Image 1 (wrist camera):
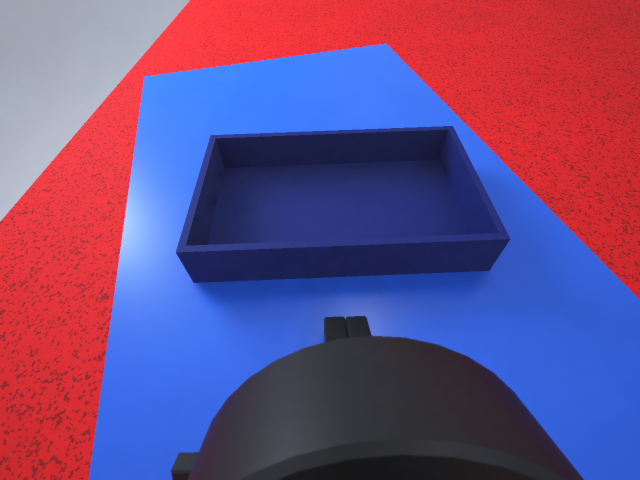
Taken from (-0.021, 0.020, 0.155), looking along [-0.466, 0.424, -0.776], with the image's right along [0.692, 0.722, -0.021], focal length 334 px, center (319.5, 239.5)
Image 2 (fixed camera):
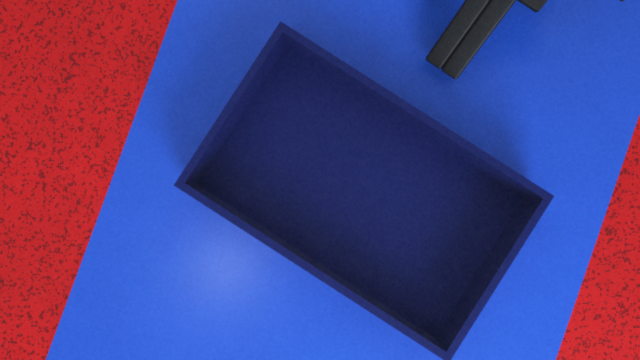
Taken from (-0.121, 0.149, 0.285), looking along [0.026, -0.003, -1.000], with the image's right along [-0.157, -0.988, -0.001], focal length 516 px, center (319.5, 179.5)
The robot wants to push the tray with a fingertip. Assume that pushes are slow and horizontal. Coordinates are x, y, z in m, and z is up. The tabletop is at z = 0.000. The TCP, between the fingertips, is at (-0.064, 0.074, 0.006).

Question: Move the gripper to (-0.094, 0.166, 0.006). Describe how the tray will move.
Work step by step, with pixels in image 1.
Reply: The push goes from (345, 324) to (411, 198).
In image 1, it goes mostly up.
The center of mass is at (336, 202).
The push's line passes right of the center of mass.
Pushing up, right of the center of mass, turns it counterclockwise.
Answer: It slides, and turns counterclockwise by about 30° (seen from above).
